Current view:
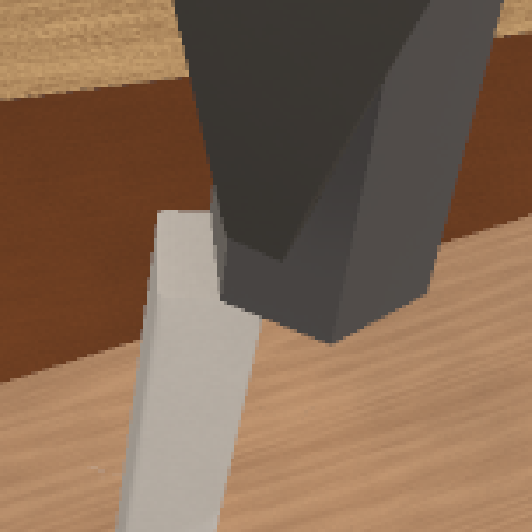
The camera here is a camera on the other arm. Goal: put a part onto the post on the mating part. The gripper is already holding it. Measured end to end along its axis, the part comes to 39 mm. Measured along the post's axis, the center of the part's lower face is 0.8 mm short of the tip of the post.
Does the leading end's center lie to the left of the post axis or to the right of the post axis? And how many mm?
right, 8.8 mm

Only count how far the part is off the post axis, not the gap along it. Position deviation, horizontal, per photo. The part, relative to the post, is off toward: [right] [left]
Right

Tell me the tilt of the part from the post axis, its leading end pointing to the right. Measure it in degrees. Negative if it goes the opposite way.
+2

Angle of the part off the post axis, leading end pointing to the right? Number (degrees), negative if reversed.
+2

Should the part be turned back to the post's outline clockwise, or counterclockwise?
clockwise

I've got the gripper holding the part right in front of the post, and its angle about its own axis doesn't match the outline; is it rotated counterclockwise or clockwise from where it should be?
It's rotated 4° counterclockwise from where it should be.
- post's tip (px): [212, 255]
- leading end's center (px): [316, 252]
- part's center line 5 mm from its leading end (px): [323, 214]
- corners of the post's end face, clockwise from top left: [157, 209], [265, 214], [268, 301], [157, 296]
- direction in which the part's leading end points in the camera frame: [0.00, 0.53, 0.85]
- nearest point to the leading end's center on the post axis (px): [213, 249]
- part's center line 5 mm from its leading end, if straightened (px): [325, 216]
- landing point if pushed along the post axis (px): [315, 258]
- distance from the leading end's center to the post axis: 9.0 mm
